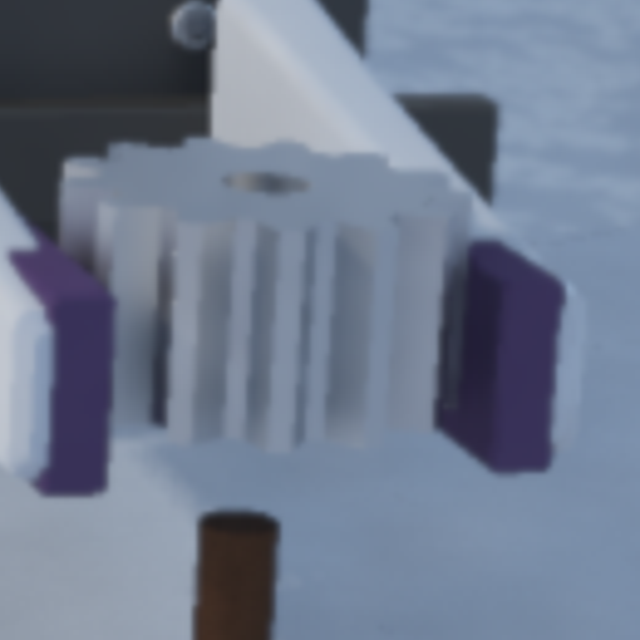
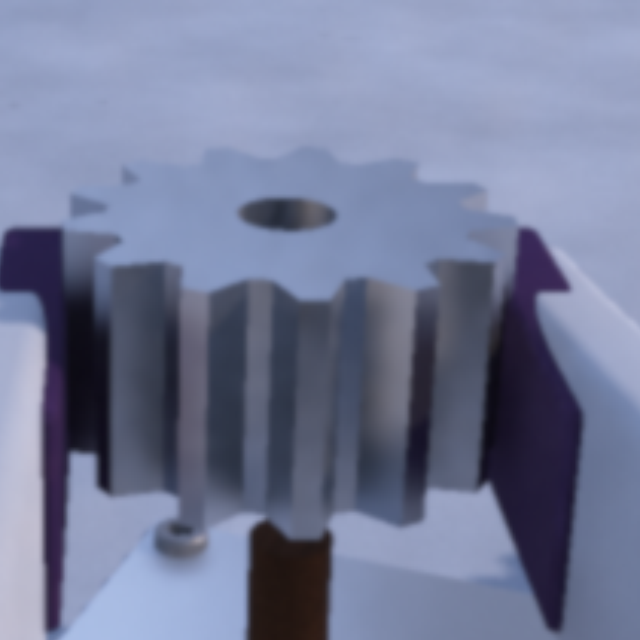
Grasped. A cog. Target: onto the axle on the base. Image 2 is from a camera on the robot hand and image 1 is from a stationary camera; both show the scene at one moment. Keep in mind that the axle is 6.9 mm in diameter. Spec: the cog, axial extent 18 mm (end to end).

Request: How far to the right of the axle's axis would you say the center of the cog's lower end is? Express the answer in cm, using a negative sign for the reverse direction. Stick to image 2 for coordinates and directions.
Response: -0.1
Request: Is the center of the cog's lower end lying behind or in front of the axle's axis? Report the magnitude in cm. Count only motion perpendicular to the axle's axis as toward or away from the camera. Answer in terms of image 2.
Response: in front, 0.2 cm
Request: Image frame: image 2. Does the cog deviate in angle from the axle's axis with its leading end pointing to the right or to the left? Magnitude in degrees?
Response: 0°
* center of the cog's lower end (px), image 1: [254, 394]
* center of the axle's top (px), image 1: [239, 521]
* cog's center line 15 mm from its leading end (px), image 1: [264, 220]
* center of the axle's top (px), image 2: [290, 536]
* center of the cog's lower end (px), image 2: [279, 431]
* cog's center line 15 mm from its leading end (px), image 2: [285, 253]
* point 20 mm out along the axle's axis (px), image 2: [299, 310]
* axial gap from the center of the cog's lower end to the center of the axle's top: 1.1 cm
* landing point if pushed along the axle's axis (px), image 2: [275, 548]
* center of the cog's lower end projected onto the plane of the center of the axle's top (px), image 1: [247, 513]
